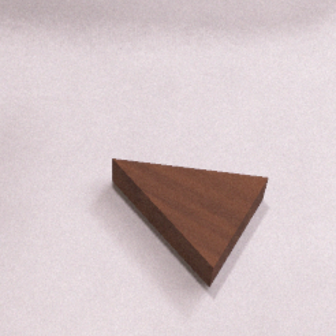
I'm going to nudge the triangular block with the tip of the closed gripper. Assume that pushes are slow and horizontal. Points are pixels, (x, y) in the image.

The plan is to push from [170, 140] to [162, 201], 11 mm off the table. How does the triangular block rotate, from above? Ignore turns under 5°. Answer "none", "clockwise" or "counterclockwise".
counterclockwise
